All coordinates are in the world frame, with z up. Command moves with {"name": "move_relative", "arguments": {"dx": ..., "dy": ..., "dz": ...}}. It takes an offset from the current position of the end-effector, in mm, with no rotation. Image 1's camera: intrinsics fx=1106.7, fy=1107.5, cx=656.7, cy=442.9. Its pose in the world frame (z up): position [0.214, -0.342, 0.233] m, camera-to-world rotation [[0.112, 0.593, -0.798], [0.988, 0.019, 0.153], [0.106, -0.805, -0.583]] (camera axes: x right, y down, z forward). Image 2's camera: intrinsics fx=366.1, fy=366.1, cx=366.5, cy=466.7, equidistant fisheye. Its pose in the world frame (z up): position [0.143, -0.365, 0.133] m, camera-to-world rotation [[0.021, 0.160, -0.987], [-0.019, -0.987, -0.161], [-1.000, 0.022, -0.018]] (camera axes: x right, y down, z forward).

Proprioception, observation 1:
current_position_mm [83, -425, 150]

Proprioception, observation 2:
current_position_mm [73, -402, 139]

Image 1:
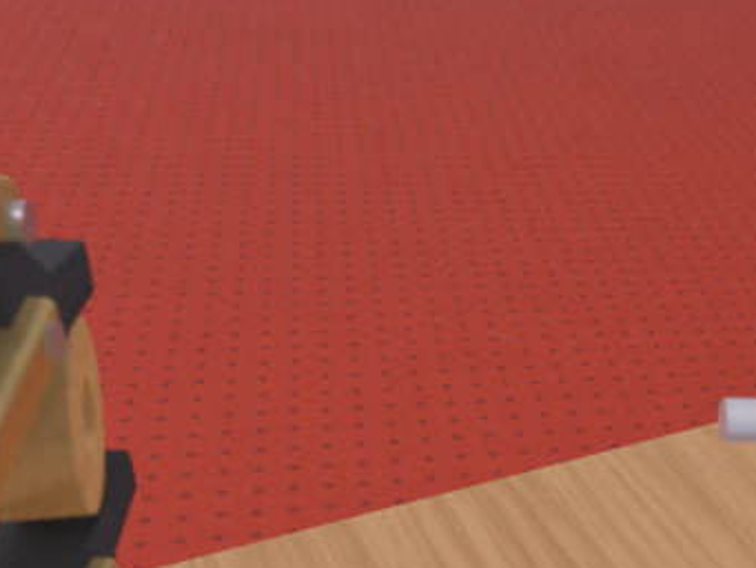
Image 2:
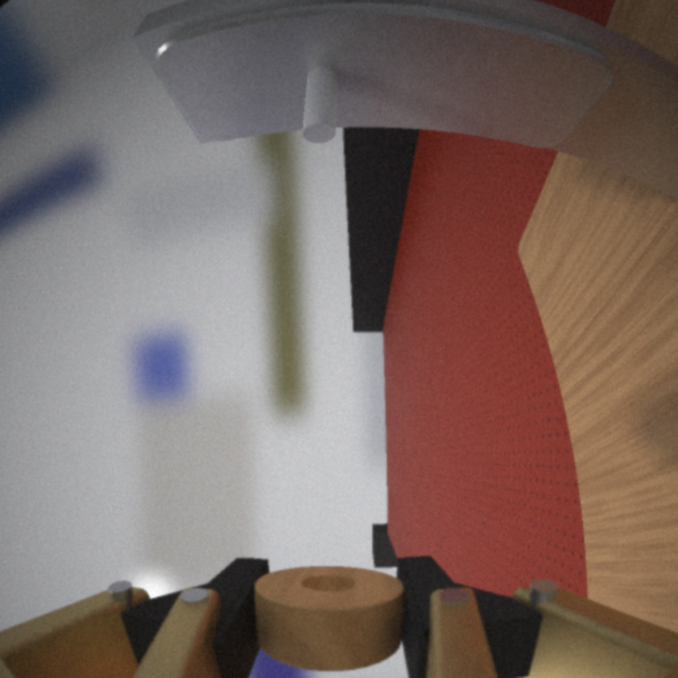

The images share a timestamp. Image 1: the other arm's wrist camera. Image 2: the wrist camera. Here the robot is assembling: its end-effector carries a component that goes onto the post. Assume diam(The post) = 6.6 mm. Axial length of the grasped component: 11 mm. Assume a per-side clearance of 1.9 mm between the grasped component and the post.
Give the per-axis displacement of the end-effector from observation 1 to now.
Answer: [-10, 23, -11]
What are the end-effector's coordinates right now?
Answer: [73, -402, 139]
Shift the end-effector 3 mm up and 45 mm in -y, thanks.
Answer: {"name": "move_relative", "arguments": {"dx": 0, "dy": -45, "dz": 3}}
